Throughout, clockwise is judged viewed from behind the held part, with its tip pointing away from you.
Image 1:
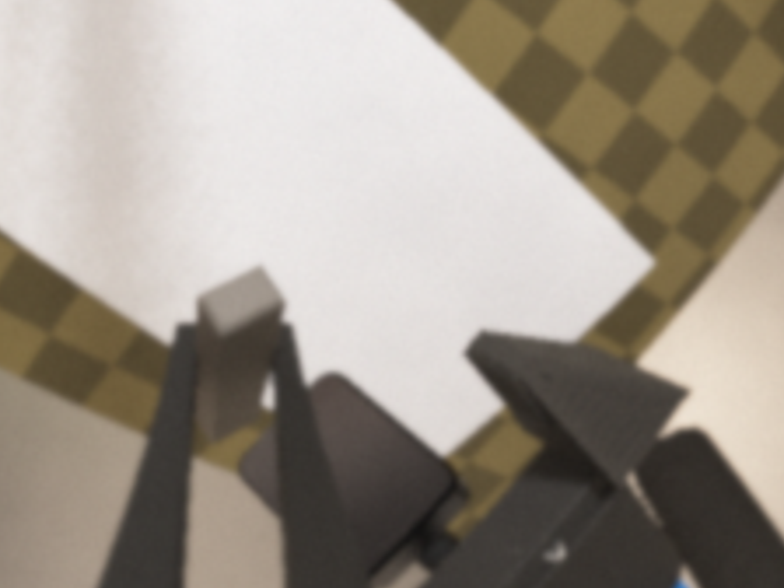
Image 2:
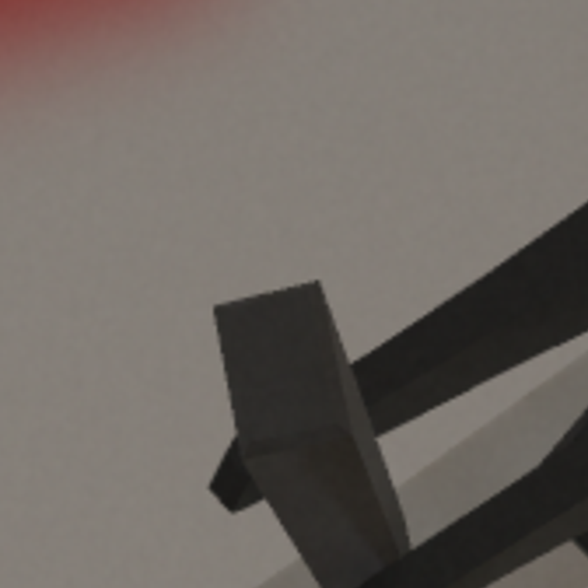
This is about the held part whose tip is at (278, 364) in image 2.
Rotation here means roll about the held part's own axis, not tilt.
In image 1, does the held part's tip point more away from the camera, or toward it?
away
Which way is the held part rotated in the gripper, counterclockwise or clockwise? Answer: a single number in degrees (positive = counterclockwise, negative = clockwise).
+31
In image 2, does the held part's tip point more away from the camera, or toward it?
toward
